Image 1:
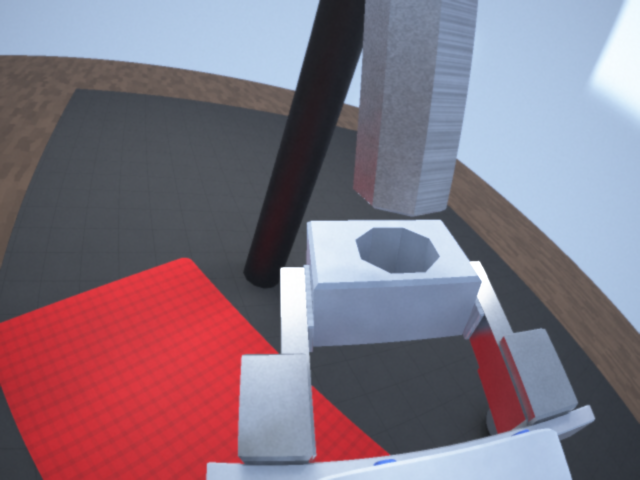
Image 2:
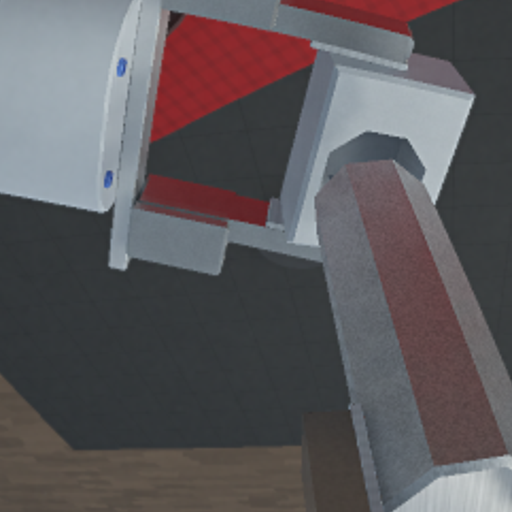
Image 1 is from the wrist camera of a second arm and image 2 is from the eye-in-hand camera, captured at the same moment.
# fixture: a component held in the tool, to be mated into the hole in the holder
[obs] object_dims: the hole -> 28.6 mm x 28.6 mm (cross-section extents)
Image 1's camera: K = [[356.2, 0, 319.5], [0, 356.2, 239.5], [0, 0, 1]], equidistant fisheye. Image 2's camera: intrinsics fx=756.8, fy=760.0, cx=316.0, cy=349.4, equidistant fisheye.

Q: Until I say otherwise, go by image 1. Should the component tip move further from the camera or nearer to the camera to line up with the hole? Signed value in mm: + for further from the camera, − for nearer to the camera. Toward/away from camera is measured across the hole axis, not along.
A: 7.5

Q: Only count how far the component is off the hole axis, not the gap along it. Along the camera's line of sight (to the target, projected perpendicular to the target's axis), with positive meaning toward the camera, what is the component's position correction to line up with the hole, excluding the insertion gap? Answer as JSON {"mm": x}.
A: {"mm": -7.5}

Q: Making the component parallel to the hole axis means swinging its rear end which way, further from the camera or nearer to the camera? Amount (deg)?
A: 0°

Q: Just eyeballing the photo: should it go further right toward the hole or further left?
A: It should go further right.

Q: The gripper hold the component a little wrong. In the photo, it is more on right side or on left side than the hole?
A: Left side

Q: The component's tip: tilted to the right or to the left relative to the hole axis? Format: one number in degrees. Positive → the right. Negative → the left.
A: 0
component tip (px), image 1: (402, 194)
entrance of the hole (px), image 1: (397, 248)
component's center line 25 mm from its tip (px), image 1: (412, 113)
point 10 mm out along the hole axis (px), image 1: (401, 223)
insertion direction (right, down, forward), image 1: [-0.03, 0.84, 0.54]
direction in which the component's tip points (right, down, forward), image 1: [-0.03, 0.84, 0.55]
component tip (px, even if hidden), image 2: (369, 207)
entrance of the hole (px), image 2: (372, 179)
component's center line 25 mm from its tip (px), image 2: (388, 265)
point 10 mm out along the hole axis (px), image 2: (379, 197)
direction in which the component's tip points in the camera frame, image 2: [-0.11, -0.66, 0.74]
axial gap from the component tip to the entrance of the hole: 24.0 mm
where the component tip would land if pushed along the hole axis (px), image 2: (354, 163)
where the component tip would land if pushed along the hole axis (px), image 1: (391, 259)
